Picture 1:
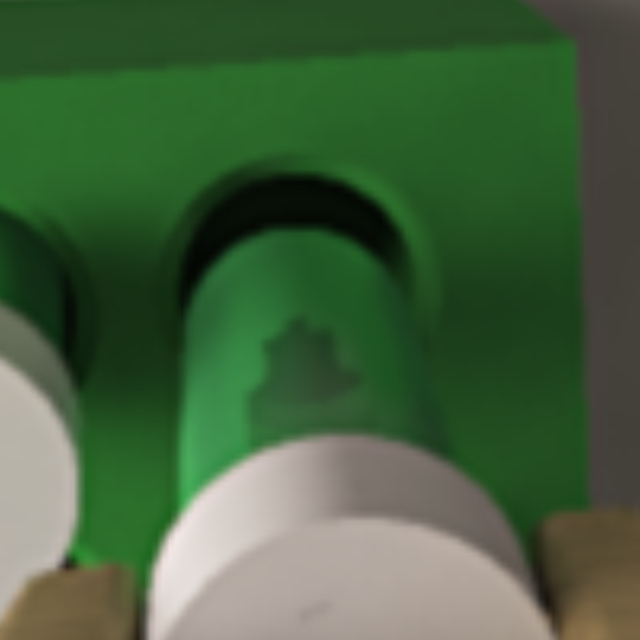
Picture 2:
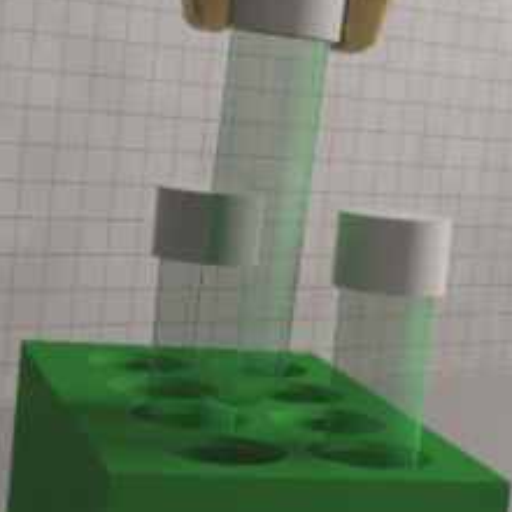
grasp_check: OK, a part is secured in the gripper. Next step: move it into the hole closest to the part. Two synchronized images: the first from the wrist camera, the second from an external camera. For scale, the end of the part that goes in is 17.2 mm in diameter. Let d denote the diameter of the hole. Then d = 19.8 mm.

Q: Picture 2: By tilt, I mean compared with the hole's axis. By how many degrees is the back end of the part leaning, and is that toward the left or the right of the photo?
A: 1.9°, toward the right.

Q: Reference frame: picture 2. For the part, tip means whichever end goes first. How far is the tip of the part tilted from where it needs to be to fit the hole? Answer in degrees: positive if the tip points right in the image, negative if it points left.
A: -1.9°

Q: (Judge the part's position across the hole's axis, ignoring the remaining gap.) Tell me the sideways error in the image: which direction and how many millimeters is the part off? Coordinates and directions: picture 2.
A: Right, 1.0 mm
